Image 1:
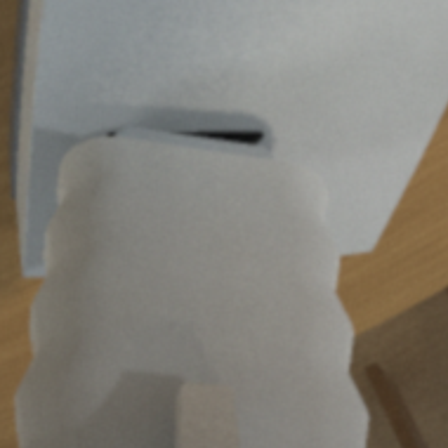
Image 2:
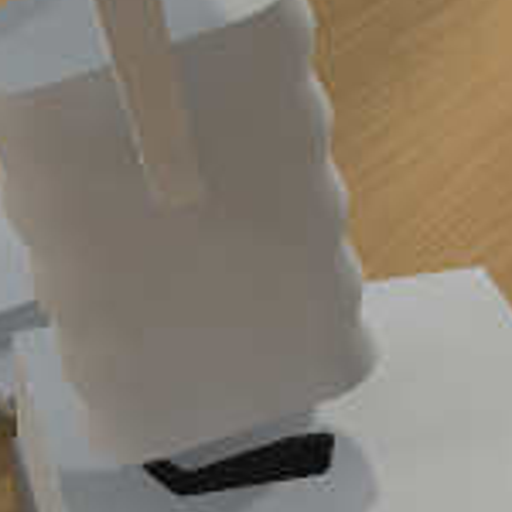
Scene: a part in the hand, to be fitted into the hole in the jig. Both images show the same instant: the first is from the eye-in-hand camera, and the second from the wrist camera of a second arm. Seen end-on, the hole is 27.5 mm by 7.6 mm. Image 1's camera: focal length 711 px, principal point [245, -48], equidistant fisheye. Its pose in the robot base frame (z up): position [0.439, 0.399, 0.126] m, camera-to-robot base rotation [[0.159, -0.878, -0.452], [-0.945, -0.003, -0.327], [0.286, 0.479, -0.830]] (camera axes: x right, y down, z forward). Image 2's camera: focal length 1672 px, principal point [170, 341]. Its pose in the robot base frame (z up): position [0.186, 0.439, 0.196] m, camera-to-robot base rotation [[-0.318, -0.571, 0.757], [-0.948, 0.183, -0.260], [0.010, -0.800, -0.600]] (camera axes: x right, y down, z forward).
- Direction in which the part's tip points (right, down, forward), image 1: [-0.05, -0.46, 0.89]
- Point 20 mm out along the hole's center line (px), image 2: [250, 353]
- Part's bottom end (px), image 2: [242, 435]
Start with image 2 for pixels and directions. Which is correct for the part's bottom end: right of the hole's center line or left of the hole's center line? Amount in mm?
Left, 0.6 mm
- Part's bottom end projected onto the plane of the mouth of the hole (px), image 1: [188, 138]
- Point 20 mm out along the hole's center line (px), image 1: [212, 237]
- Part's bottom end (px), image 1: [192, 150]
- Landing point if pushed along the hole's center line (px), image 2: [241, 452]
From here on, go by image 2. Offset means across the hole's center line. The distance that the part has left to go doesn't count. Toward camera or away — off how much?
2.8 mm away from the camera.
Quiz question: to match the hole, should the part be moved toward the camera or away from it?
Toward it
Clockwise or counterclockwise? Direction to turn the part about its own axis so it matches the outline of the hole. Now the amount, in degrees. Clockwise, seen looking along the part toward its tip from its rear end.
0°
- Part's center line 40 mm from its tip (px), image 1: [191, 354]
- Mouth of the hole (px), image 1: [183, 150]
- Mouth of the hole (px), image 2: [245, 465]
